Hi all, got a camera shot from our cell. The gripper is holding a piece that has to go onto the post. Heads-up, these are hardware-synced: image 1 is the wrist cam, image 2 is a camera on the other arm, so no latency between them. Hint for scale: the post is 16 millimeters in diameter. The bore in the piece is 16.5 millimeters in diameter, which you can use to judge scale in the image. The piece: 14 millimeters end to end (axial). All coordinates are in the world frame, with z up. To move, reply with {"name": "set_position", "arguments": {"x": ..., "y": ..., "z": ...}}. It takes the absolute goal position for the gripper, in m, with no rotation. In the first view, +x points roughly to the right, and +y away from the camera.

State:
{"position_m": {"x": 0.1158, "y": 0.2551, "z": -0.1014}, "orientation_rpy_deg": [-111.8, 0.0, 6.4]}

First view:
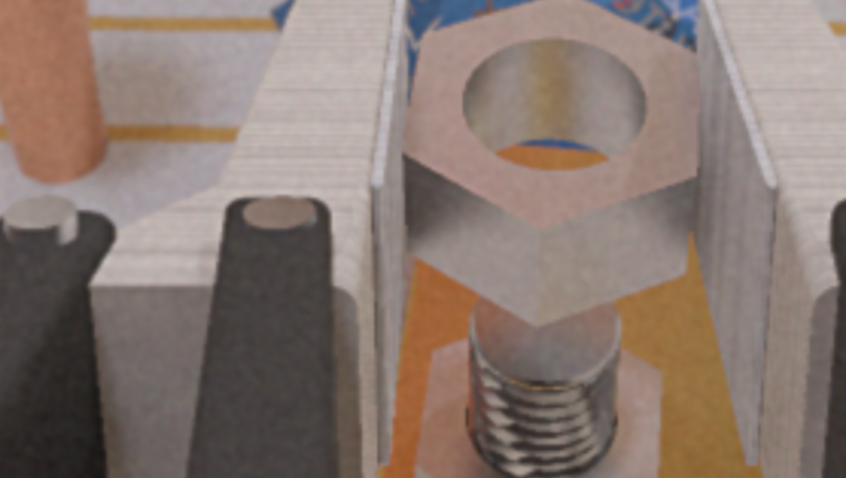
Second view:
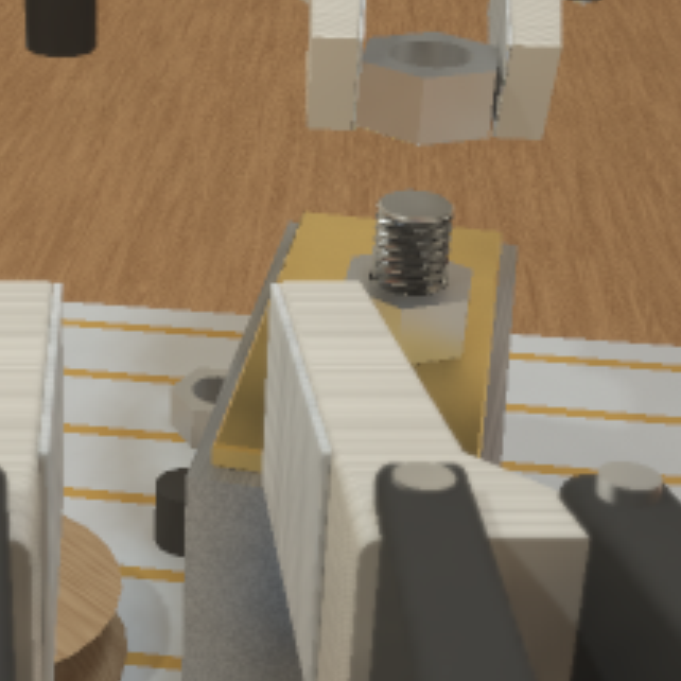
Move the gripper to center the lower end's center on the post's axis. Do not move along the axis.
{"name": "set_position", "arguments": {"x": 0.1158, "y": 0.2551, "z": -0.1014}}
